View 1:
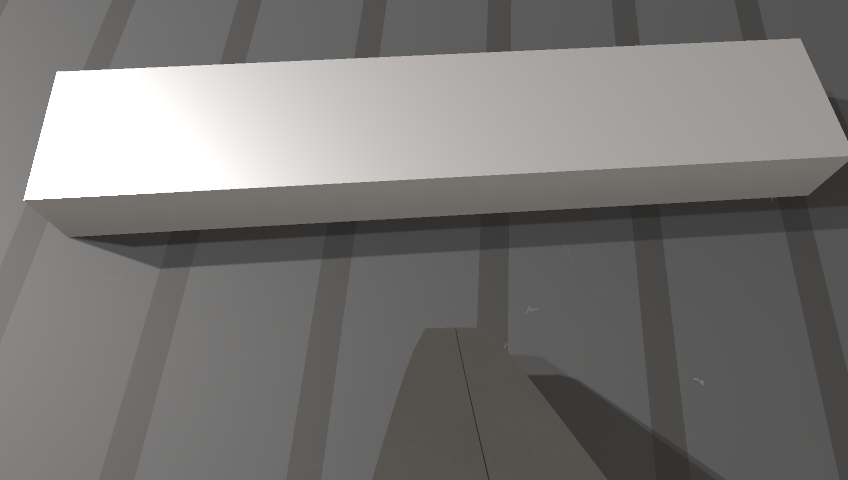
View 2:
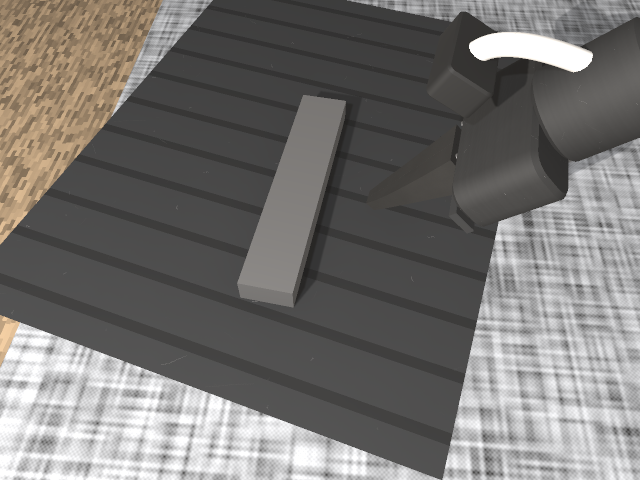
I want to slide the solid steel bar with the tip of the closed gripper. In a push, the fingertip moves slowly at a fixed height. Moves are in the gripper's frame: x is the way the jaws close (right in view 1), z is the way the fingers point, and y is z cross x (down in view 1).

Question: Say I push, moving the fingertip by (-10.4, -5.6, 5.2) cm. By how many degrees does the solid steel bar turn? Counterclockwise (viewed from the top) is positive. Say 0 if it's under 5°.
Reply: -16
